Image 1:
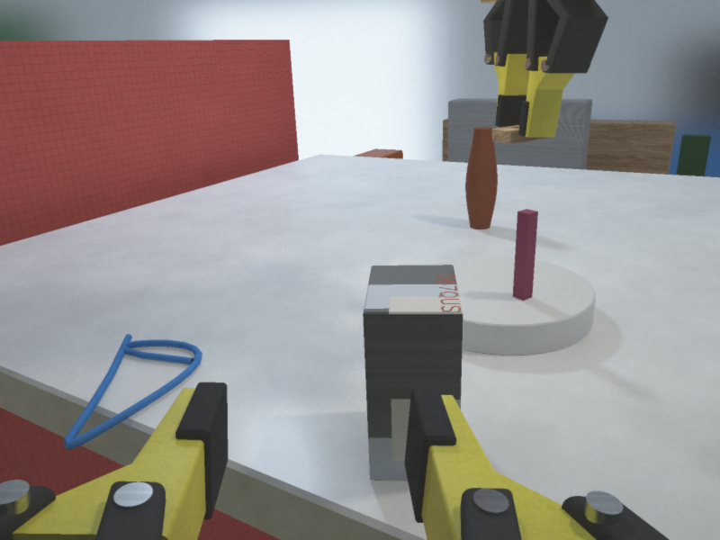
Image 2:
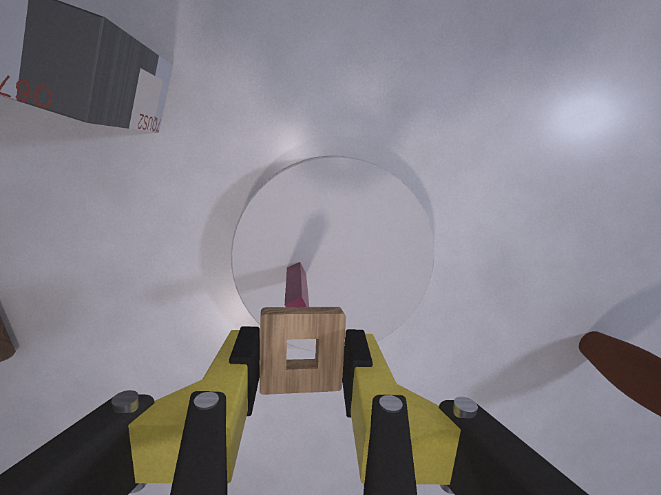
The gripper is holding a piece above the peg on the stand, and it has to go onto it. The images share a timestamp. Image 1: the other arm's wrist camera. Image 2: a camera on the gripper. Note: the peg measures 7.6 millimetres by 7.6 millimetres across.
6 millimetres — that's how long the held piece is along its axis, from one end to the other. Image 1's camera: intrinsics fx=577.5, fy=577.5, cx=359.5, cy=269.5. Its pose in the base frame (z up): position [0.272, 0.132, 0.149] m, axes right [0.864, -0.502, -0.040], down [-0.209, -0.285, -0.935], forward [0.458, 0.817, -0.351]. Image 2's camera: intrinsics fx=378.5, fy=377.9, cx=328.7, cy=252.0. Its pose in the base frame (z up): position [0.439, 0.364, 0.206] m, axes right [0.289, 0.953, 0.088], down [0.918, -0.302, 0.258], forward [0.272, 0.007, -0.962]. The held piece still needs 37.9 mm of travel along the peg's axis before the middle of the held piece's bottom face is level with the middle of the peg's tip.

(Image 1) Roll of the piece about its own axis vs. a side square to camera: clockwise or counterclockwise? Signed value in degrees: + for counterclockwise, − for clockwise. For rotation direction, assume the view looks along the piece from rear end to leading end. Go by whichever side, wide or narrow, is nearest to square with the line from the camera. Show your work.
Across its leading end, its midline runs from (500, 142) to (544, 136)
Square to the camera, that would run from (498, 141) to (546, 136)
So it's rolled about 25° counterclockwise
=> 25

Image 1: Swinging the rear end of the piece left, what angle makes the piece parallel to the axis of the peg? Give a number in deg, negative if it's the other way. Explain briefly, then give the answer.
Leading end at (522, 139)
10 mm back along its center line: (521, 119)
If it were straight, that would be at (523, 119)
The difference has a component of 2.1 px left
At about 2.07 px/mm, that's 2.1 / 2.07 = 1.0 mm
Its rear end leans asin(1.0 / 10) = 6° that way, so its leading end points right
=> -6

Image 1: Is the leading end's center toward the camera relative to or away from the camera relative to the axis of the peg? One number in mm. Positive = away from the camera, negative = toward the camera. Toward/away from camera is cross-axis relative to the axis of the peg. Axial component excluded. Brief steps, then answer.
Image 1: leading end at (522, 139), peg at (527, 211)
Image 2: leading end at (300, 344), peg at (297, 309)
Let g be the gap along the axis, d the offset away from image 1's camera, and s the offset to the right in image 1
s ≈ -4.8 mm
In image 1 it looks 36.2 mm out along the axis: 0.97 g + 0.26 d = 36.2
In image 2 it looks 0.8 mm across the axis (right is positive): 0.88 d - 0.48 s = 0.8
Solving: g = 37.8 mm, d = -1.7 mm
=> -1.7

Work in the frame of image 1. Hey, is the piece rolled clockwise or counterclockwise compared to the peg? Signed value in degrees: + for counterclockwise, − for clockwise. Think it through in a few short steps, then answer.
Across its leading end, its midline runs from (500, 142) to (544, 136)
Matched to the peg, that would run from (507, 143) to (537, 135)
So it's rolled about 26° clockwise
=> -26

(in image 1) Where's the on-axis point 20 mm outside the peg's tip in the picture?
(530, 173)

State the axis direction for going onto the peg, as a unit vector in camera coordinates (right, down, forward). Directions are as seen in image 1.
[0.04, 0.94, 0.35]

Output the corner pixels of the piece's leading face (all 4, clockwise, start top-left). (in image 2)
(260, 307), (341, 306), (338, 380), (259, 383)

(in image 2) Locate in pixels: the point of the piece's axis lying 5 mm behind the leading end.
(302, 352)

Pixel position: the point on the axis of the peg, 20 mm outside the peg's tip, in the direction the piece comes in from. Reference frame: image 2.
(297, 332)

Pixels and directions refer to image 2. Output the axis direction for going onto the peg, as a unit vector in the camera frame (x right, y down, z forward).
[-0.09, -0.26, 0.96]

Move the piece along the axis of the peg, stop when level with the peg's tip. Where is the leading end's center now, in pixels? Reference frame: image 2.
(299, 297)

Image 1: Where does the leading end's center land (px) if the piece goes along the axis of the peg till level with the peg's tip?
(518, 211)

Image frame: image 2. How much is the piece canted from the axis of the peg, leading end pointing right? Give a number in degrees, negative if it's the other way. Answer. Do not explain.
-4

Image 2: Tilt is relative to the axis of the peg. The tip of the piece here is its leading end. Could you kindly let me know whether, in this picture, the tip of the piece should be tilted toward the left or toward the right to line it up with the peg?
The tip should be tilted toward the right.
